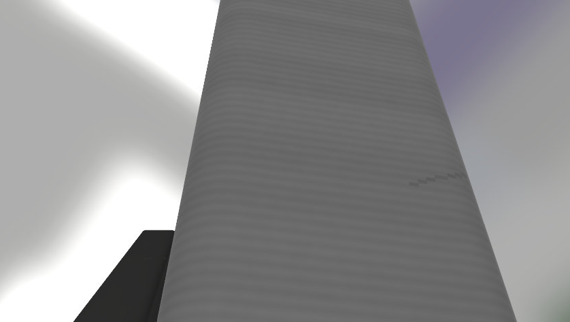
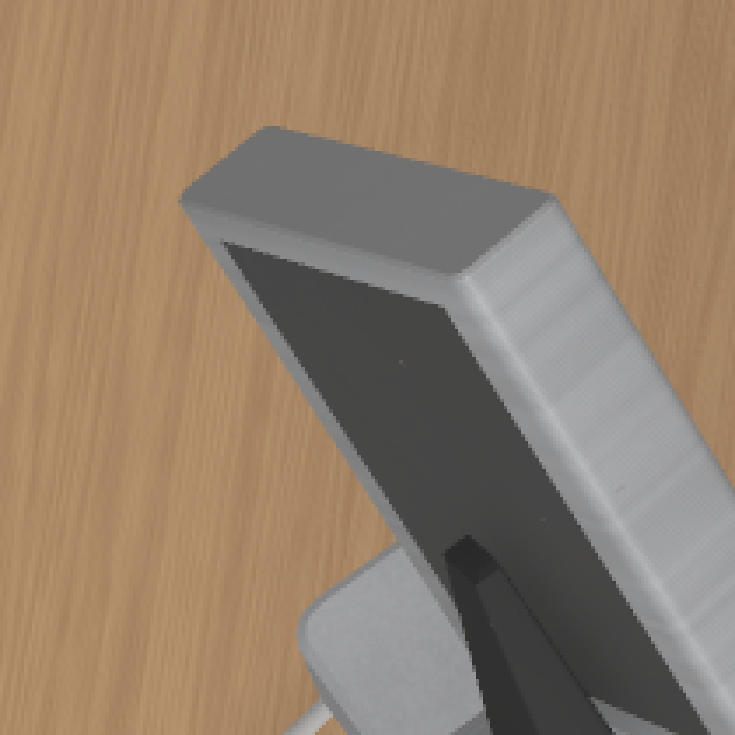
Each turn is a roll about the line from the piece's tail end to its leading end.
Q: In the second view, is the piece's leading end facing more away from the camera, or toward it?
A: toward
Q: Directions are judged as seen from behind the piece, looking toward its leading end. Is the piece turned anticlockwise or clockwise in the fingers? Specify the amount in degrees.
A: clockwise, 11°
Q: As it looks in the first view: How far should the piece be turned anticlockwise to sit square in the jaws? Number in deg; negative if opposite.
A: +11
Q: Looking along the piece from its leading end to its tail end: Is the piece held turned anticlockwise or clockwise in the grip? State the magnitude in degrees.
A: anticlockwise, 11°
